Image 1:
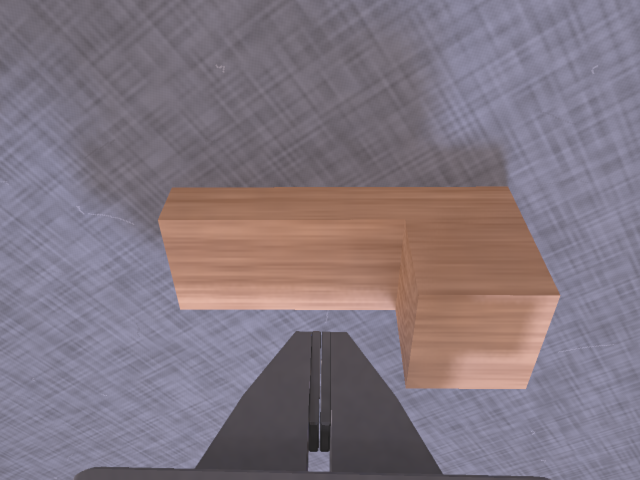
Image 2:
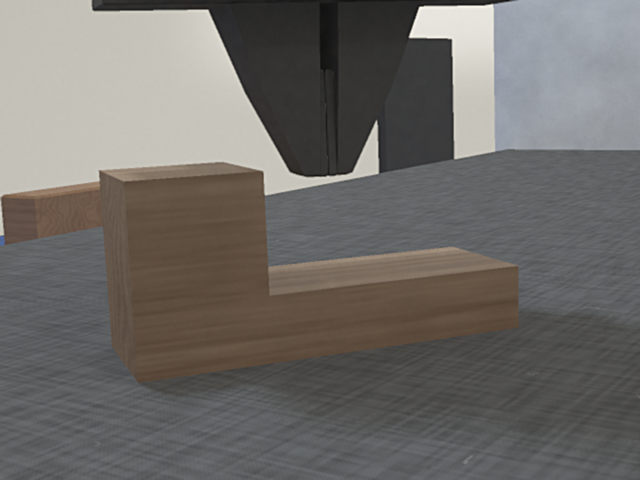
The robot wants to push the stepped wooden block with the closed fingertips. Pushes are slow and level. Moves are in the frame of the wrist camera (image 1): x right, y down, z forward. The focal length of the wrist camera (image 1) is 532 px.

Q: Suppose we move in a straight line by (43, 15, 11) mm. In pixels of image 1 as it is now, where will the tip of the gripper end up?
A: (463, 388)

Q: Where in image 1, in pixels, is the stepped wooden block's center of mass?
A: (381, 268)

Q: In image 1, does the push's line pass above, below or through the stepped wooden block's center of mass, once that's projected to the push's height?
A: Below it

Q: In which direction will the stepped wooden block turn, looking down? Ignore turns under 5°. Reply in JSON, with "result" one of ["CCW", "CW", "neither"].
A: {"result": "CCW"}
